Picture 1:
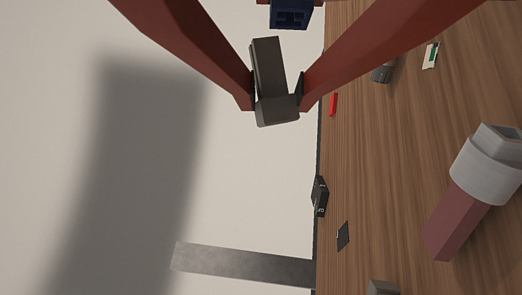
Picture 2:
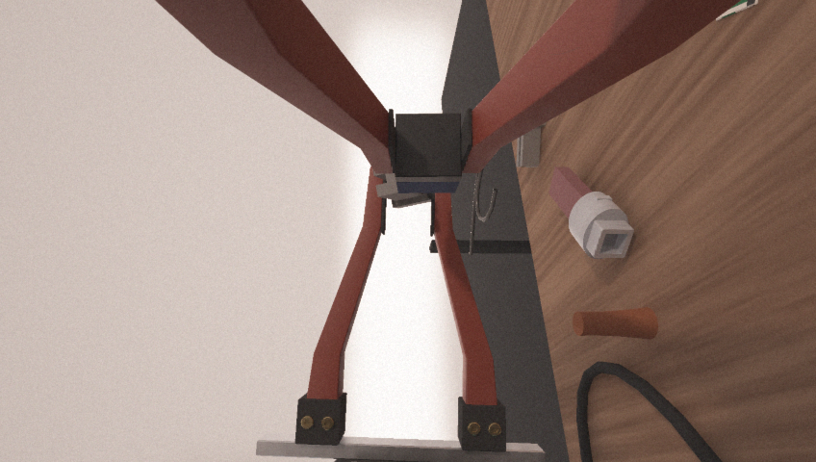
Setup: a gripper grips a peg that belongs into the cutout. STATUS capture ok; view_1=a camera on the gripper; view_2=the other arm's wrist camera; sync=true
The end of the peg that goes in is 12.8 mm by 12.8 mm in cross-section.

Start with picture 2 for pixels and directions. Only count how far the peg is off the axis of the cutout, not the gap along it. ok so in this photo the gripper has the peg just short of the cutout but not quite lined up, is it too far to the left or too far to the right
too far to the left

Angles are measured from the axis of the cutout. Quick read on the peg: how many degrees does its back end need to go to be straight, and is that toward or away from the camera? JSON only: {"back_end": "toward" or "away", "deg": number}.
{"back_end": "toward", "deg": 7.4}

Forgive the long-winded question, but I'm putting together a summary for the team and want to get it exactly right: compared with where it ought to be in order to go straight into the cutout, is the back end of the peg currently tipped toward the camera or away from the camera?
Away

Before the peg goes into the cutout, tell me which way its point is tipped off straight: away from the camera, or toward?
Toward

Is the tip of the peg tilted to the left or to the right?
The tip is tilted to the left.

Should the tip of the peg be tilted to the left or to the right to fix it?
The tip should be tilted to the right.
